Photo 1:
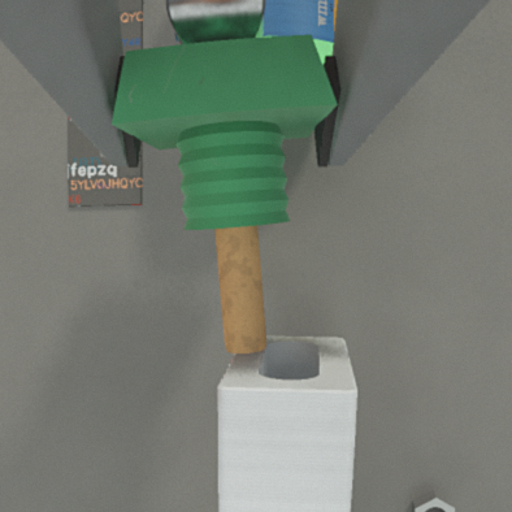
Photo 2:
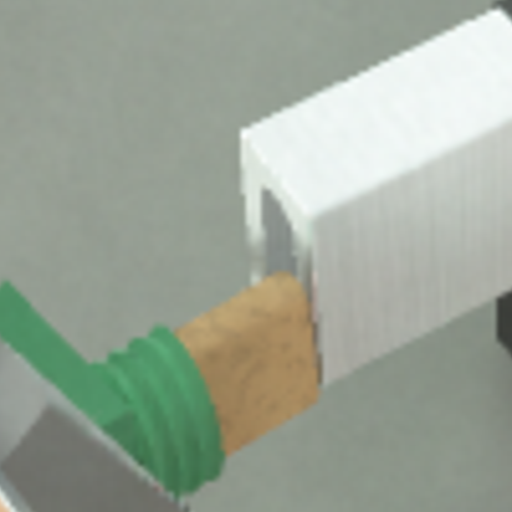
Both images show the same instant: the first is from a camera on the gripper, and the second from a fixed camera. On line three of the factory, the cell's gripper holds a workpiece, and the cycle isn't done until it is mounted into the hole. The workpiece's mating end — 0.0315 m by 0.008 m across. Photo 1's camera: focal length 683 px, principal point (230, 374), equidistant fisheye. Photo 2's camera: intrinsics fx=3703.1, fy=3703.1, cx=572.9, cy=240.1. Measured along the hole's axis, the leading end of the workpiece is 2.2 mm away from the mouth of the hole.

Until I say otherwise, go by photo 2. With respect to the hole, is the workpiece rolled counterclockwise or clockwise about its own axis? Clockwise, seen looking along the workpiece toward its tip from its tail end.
Counterclockwise
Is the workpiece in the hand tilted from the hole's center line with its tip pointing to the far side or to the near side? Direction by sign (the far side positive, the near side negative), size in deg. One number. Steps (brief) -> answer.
If it were straight, the workpiece would be seen about 73° from end-on
It's seen about 70° from end-on
Its tail end leans 73 - 70 = 3° to the near side, so its tip points to the far side
Final answer: +3
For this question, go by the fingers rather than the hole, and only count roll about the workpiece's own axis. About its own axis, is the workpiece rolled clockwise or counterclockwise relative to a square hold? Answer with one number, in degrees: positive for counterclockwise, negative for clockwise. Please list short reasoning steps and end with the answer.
Across its tip, its midline runs from (287, 323) to (313, 349)
Square in the fingers, that would run from (287, 324) to (313, 348)
So it's rolled about 2° clockwise
Final answer: -2
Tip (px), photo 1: (246, 337)
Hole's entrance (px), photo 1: (291, 358)
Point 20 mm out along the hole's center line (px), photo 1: (292, 256)
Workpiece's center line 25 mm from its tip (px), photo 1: (236, 218)
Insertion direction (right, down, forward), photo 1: [0.00, 0.97, 0.24]
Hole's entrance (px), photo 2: (280, 262)
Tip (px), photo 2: (300, 336)
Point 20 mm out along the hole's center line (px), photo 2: (178, 312)
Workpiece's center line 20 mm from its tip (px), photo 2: (204, 393)
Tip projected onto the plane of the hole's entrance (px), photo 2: (312, 330)
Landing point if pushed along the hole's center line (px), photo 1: (246, 348)
